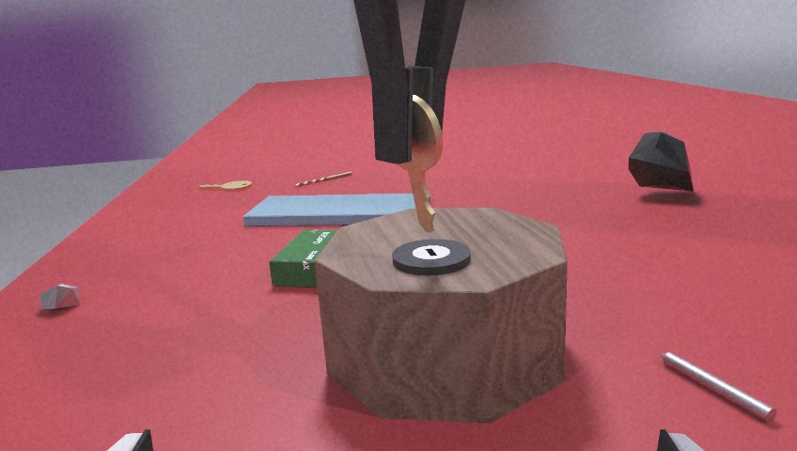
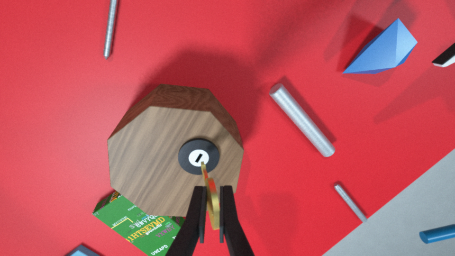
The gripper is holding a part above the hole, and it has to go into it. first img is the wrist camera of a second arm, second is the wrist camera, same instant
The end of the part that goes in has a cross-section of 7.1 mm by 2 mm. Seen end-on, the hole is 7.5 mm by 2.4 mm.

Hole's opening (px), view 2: (198, 158)

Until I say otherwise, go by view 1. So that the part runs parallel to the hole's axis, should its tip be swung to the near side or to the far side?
Near side

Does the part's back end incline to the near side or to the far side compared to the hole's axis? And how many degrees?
3° to the near side
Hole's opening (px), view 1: (431, 252)
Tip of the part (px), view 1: (430, 231)
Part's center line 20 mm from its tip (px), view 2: (207, 184)

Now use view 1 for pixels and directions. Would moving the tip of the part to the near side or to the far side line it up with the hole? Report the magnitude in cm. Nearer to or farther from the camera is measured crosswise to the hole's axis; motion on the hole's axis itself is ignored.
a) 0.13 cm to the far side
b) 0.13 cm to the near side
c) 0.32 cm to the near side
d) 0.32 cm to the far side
d

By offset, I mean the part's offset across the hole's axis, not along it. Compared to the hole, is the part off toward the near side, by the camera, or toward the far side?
Toward the near side, 3.2 mm.
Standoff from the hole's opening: 0.89 cm
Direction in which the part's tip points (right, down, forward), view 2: [-0.24, -0.49, 0.84]
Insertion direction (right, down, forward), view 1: [0.06, 0.95, 0.31]
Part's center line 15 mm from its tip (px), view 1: (421, 190)

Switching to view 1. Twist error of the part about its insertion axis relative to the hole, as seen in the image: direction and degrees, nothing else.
counterclockwise 31°

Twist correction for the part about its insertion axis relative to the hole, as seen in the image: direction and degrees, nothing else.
clockwise 31°
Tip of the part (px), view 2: (202, 162)
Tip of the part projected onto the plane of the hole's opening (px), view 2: (202, 155)
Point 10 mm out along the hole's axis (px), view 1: (429, 225)
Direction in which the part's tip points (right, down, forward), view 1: [0.21, 0.91, 0.35]
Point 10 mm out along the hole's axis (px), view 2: (198, 166)

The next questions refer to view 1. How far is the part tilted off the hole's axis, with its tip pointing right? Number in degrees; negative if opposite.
+8

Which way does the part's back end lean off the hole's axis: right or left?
Left
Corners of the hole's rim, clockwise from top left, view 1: (425, 249), (431, 248), (437, 255), (430, 256)
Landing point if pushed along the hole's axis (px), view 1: (431, 255)

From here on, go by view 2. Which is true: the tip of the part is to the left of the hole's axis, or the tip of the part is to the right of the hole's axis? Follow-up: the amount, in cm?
0.22 cm right

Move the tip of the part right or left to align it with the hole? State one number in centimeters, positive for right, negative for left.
-0.22

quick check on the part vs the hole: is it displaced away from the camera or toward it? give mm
toward the camera, 2.3 mm

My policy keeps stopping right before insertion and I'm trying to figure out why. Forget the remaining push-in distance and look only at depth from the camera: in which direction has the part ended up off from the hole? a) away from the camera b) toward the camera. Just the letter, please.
b
